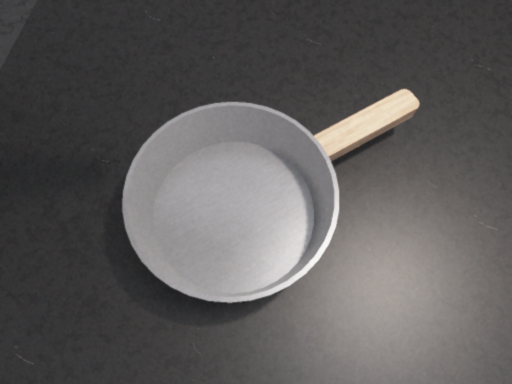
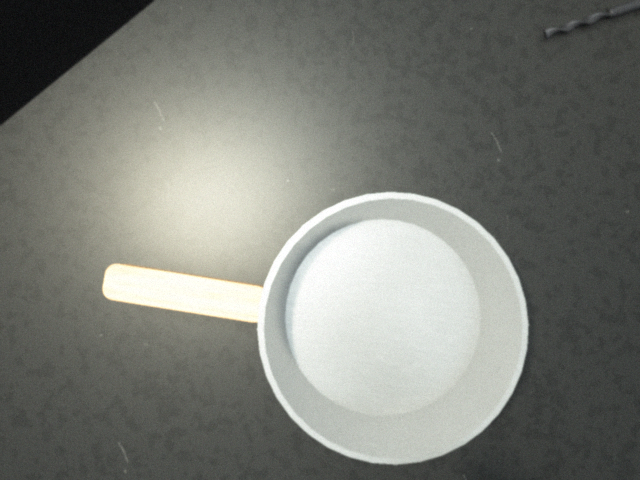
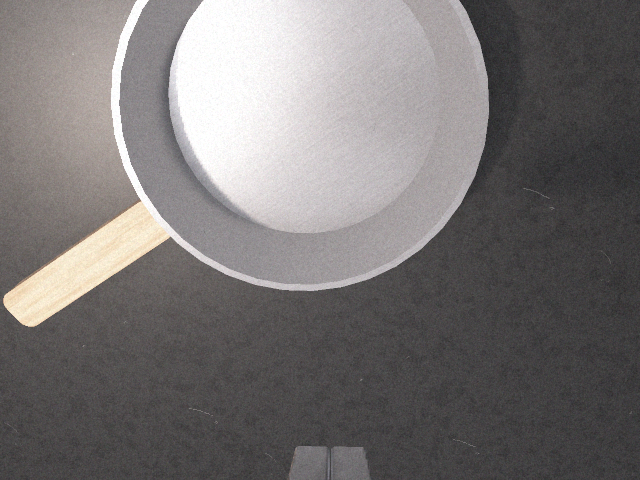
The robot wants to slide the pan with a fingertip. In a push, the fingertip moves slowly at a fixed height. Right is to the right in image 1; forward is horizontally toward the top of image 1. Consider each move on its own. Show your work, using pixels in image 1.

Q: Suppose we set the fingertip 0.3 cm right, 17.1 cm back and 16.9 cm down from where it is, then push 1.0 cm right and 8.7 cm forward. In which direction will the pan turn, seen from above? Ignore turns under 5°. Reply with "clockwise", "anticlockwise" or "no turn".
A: Center of mass: (239, 203)
Path: (218, 349) to (234, 234)
The line of the push goes through the center of mass.
That leaves almost no lever to turn it.
Answer: no turn

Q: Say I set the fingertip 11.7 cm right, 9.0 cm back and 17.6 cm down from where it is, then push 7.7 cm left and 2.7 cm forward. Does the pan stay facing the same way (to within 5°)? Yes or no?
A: Center of mass: (239, 203)
Path: (362, 244) to (267, 213)
Looking along the push, its line passes 0.2 cm right of the center of mass.
That leaves almost no lever to turn it.
Answer: Yes
